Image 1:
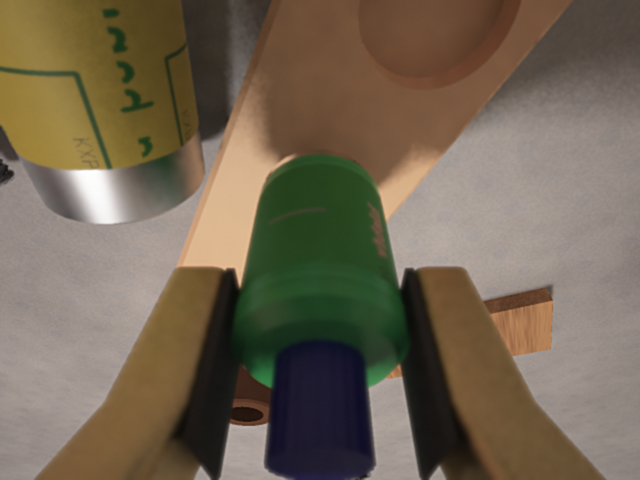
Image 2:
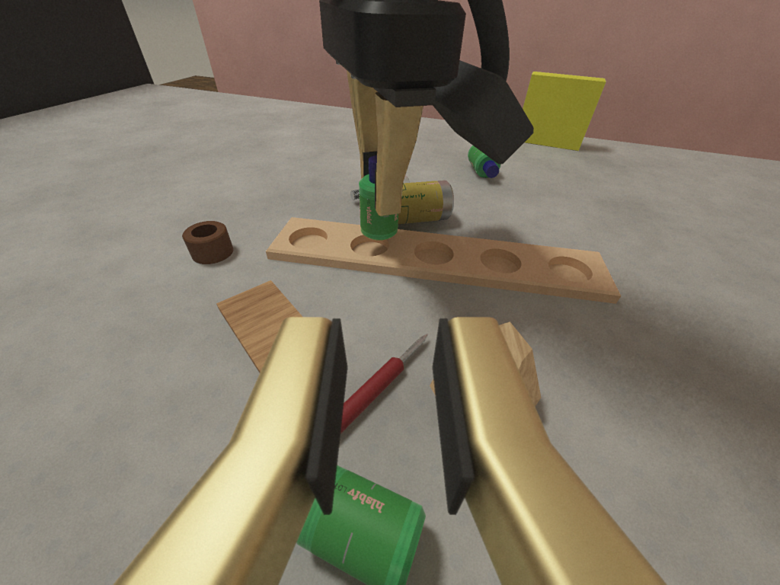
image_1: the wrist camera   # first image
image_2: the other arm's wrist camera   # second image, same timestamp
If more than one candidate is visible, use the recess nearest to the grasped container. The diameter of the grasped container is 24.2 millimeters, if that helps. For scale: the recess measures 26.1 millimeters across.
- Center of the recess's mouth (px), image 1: (318, 199)
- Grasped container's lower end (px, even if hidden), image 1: (319, 201)
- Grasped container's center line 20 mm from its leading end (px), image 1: (319, 276)
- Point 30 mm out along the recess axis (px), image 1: (317, 303)
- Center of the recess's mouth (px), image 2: (369, 244)
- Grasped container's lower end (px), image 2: (379, 231)
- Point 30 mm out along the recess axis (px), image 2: (369, 203)
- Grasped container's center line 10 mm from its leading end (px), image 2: (379, 218)
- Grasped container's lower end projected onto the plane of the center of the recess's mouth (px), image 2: (379, 243)
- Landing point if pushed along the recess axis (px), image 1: (319, 176)
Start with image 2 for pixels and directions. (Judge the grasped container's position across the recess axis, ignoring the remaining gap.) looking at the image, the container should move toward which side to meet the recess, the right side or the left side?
the left side
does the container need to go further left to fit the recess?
yes
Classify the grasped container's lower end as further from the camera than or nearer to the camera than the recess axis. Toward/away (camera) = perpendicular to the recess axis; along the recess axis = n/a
Further
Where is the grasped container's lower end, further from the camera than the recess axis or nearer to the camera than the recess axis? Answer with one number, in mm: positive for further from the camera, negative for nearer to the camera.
1.3
